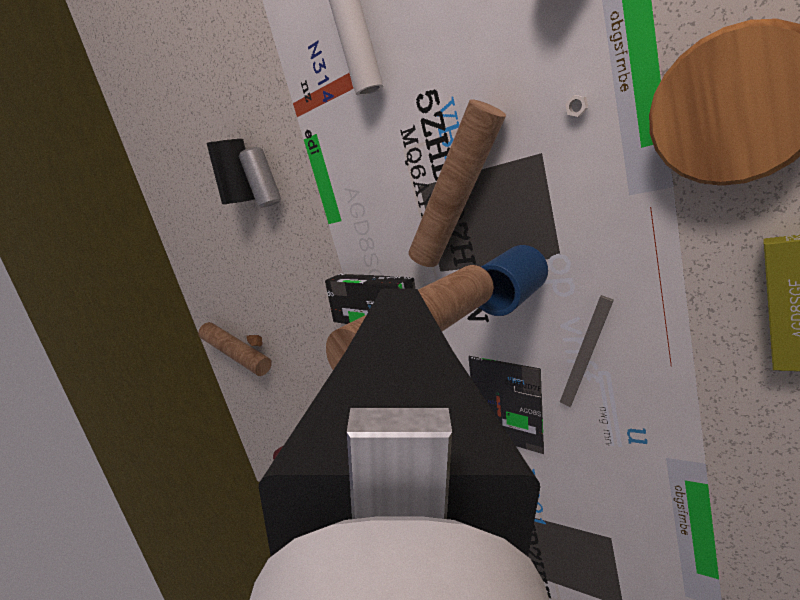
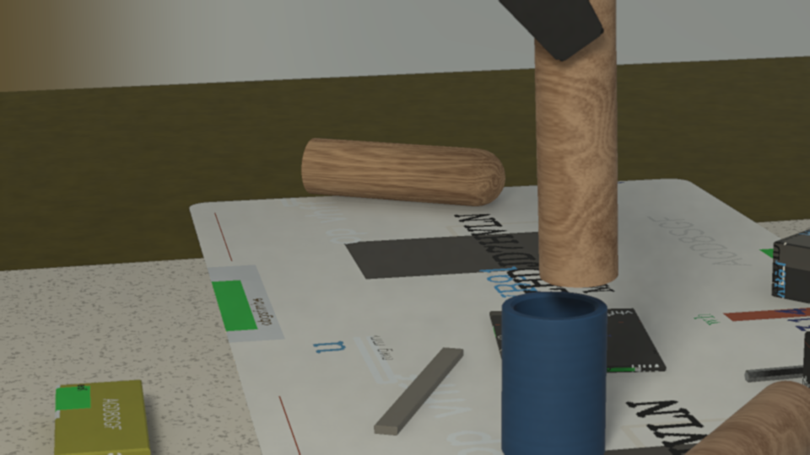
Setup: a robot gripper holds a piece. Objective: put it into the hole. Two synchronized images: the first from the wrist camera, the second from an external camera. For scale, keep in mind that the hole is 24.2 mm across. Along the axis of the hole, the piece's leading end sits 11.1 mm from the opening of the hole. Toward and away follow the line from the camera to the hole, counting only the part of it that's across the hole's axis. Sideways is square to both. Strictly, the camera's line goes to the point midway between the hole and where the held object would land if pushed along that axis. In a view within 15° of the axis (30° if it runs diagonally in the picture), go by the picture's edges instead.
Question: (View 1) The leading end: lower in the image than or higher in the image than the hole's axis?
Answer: Higher
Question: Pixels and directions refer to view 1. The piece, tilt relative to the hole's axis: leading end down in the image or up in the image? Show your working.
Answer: Leading end at (474, 285)
30 mm back along its center line: (447, 300)
If it were straight, that would be at (446, 303)
The difference has a component of 1.8 px up in the image
At about 1.98 px/mm, that's 1.8 / 1.98 = 0.9 mm
Its tail end leans asin(0.9 / 30) = 2° that way, so its leading end points down in the image
So: Down
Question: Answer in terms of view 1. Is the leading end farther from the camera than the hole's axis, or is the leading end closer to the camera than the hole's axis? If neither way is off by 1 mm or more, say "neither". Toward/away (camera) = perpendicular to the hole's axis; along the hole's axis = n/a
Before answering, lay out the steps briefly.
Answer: View 1: leading end at (474, 285), hole at (493, 290)
View 2: leading end at (578, 274), hole at (554, 305)
Let g be the gap along the axis, d the offset away from view 1's camera, and s the offset downward in view 1
s ≈ -9.0 mm
In view 1 it looks 6.7 mm out along the axis: 0.53 g + 0.85 d + 0.03 s = 6.7
In view 2 it looks 9.0 mm out along the axis: 0.96 g + 0.19 d + 0.21 s = 9.0
Solving: g = 11.1 mm, d = 1.3 mm
So: Farther
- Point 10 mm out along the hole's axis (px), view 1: (486, 296)
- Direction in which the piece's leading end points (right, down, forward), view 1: [0.57, -0.28, 0.77]
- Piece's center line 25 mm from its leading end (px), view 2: (577, 191)
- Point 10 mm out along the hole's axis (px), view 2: (554, 272)
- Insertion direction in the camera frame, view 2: [0.01, 0.97, 0.24]
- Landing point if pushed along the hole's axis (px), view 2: (578, 311)
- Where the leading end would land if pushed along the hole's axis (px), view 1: (483, 279)
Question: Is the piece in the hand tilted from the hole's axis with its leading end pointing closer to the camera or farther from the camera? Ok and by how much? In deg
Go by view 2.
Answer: 4° farther
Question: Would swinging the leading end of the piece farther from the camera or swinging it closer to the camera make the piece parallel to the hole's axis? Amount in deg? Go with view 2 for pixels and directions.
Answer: 4° closer
